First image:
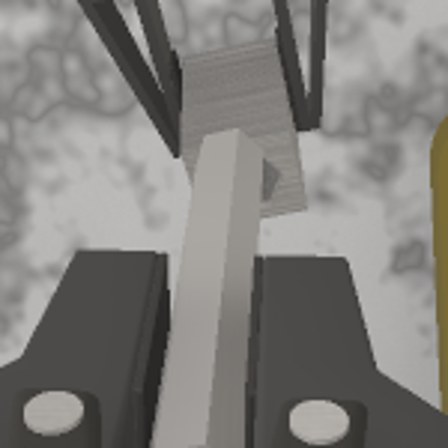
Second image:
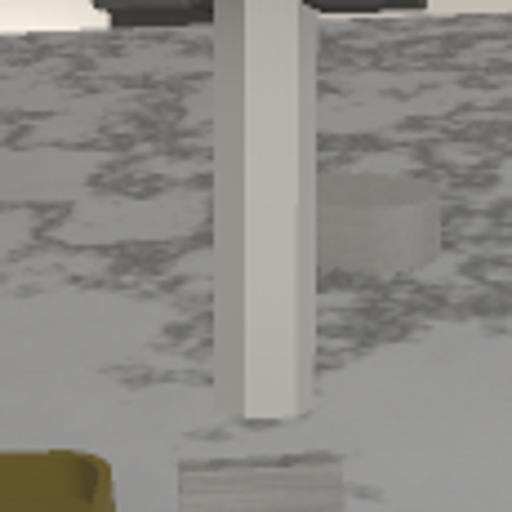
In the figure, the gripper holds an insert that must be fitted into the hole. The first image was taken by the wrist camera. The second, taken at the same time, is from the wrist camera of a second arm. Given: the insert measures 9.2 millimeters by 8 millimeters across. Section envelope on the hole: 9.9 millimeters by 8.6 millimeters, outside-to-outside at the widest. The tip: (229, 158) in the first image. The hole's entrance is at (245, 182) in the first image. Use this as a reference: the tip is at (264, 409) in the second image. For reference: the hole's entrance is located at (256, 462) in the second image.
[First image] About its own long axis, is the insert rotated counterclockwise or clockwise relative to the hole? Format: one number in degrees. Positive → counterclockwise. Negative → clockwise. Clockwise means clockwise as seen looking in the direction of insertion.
+3

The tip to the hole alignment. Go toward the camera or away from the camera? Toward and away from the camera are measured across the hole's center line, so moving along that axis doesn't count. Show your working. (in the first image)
The first image: tip at (229, 158), hole at (245, 182)
The second image: tip at (264, 409), hole at (256, 462)
Let g be the gap along the axis, d the offset away from the first image's camera, and s the offset to the right in the first image
s ≈ -1.9 mm
In the first image it looks -3.3 mm out along the axis: 0.59 g + 0.81 d + 0.01 s = -3.3
In the second image it looks 4.8 mm out along the axis: 1.0 g + 0.08 d + 0.01 s = 4.8
Solving: g = 5.5 mm, d = -8.0 mm
Answer: Away

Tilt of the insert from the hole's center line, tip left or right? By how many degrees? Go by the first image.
Right, 4°

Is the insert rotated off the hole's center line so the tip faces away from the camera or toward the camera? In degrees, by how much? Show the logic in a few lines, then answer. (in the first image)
If it were straight, the insert would be seen about 35° from end-on
It's seen about 28° from end-on
Its tail end leans 35 - 28 = 7° toward the camera, so its tip points away from the camera
Answer: Away, 7°
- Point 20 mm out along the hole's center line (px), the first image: (251, 276)
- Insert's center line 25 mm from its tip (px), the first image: (217, 264)
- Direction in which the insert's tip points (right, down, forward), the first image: [0.05, -0.58, 0.82]
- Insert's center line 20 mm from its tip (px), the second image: (265, 189)
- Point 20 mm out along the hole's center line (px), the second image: (244, 255)
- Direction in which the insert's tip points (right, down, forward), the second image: [0.01, 0.98, 0.17]
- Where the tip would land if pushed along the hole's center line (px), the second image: (268, 469)
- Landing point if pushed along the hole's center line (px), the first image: (228, 135)

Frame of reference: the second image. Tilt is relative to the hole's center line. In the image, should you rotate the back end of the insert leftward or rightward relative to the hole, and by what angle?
Leftward, 3°

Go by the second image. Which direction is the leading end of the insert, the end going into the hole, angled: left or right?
left

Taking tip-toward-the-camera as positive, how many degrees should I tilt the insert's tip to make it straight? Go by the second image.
7 degrees

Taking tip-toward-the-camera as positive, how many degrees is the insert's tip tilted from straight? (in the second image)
-7 degrees
